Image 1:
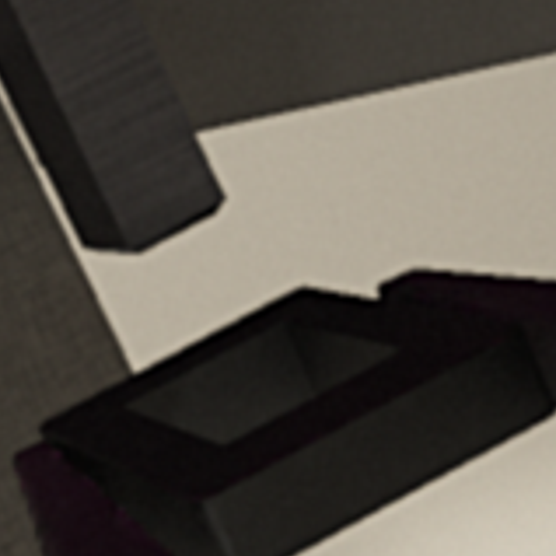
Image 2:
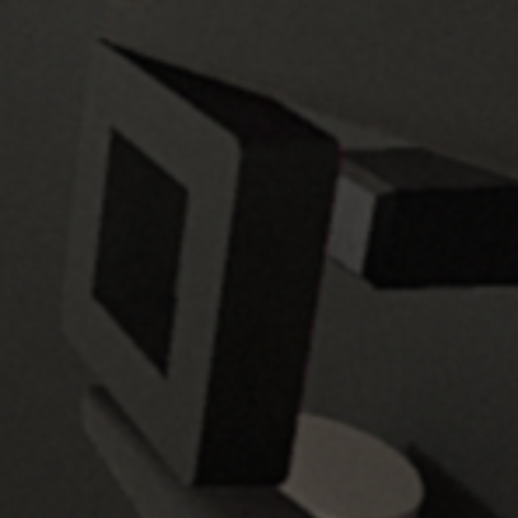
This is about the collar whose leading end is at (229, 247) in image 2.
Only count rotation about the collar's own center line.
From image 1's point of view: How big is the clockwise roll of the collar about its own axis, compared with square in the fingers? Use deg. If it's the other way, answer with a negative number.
-8
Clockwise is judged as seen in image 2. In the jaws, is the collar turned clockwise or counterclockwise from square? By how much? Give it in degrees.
Clockwise, 8 deg
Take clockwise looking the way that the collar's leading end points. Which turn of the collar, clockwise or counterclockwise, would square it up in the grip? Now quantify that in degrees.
Counterclockwise, 8 deg
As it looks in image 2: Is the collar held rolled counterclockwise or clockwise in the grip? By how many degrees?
Clockwise, 8 deg
